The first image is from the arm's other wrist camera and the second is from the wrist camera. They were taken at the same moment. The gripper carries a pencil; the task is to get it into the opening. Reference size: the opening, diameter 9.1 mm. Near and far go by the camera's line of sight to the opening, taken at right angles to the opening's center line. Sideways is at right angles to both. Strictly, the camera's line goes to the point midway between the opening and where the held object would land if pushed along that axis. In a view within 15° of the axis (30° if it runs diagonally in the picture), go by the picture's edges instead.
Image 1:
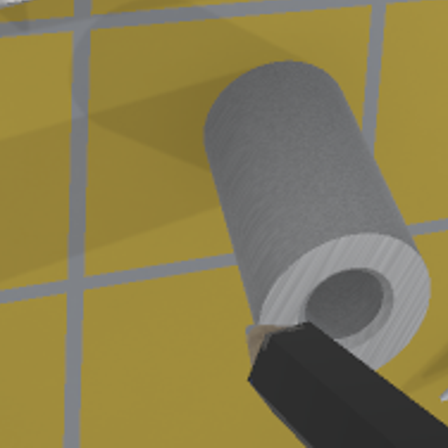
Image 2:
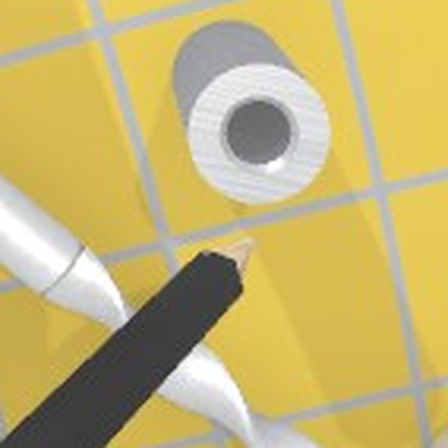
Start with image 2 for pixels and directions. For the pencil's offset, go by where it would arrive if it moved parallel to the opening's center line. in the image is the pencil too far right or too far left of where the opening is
too far left
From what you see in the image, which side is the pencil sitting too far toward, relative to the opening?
The left
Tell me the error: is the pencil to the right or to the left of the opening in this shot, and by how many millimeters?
To the left, 6.7 millimeters
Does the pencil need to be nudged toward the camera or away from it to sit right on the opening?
Toward it
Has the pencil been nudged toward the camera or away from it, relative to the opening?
Away from it
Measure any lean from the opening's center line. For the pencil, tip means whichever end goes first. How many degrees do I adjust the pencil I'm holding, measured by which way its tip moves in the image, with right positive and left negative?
-23°
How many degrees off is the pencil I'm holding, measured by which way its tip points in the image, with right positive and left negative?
23°
